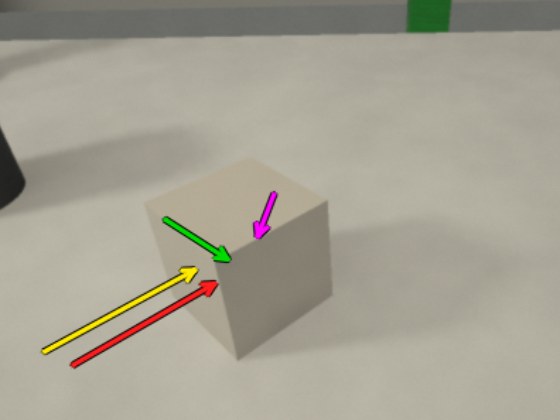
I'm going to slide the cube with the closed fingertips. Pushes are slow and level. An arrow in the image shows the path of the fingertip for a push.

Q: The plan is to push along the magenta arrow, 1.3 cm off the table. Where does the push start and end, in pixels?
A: From (274, 194) to (257, 236)

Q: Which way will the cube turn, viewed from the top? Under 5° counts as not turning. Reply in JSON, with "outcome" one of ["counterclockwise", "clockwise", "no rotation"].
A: {"outcome": "no rotation"}
